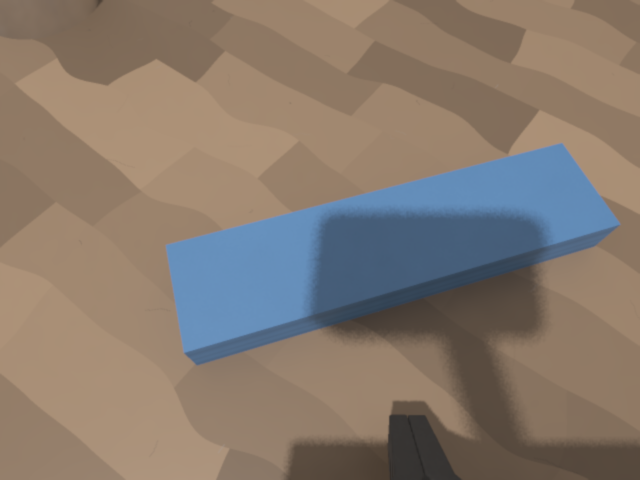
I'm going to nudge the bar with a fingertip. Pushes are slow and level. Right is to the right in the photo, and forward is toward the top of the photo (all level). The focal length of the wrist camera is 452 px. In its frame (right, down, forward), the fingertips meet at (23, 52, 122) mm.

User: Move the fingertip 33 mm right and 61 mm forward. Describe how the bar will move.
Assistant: It slides, and turns counterclockwise by about 15° (seen from above).

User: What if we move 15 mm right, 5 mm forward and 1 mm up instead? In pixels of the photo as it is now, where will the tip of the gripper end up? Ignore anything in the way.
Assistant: (459, 411)
